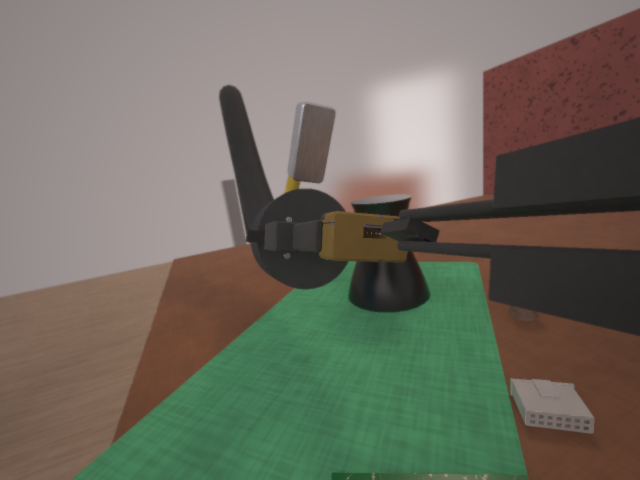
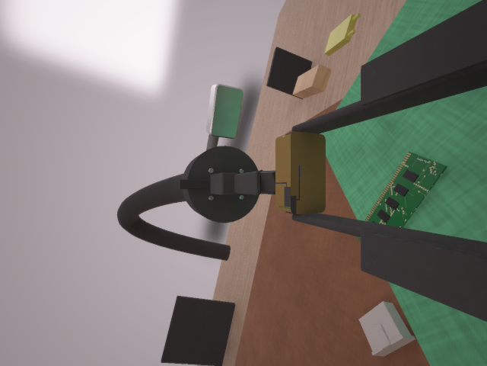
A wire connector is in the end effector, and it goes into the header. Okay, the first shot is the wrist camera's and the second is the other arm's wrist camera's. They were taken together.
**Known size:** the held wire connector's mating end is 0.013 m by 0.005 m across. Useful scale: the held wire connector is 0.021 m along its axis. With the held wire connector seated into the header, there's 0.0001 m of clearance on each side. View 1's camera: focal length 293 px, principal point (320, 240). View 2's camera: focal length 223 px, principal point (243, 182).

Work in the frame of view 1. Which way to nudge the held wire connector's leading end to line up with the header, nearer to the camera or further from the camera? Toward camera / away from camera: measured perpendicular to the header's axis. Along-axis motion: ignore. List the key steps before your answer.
View 1: leading end at (393, 233), header at (375, 233)
View 2: leading end at (277, 181), header at (287, 176)
Let g be the gap along the axis, d the offset away from view 1's camera, and s the offset downward in view 1
s ≈ 0.5 mm
In view 1 it looks 8.1 mm out along the axis: 0.51 g + 0.86 d = 8.1
In view 2 it looks 2.6 mm across the axis (down is positive): 0.99 d + 0.13 s = 2.6
Solving: g = 11.6 mm, d = 2.6 mm
Answer: nearer
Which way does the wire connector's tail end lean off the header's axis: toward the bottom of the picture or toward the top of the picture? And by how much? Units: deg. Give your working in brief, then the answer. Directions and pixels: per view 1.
Leading end at (393, 233)
20 mm back along its center line: (421, 230)
If it were straight, that would be at (422, 232)
The difference has a component of 2.5 px toward the top of the picture
At about 2.54 px/mm, that's 2.5 / 2.54 = 1.0 mm
Its tail end leans asin(1.0 / 20) = 3° that way, so its leading end points toward the bottom of the picture
Answer: up, 3°
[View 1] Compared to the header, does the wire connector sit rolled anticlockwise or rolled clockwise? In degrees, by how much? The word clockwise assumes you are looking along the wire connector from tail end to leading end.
clockwise, 20°
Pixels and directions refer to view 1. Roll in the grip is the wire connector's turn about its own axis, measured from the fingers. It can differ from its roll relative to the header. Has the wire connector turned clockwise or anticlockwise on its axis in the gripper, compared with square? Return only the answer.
clockwise
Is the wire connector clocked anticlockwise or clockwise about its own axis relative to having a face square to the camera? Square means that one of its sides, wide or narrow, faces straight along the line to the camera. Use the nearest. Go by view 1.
clockwise
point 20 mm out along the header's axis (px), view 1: (399, 232)
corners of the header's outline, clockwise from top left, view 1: (363, 227), (387, 228), (386, 239), (363, 237)
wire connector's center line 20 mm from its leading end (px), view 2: (261, 180)
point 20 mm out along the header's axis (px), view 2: (270, 177)
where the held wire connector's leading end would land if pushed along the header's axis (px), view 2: (288, 181)
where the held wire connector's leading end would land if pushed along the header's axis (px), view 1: (379, 233)
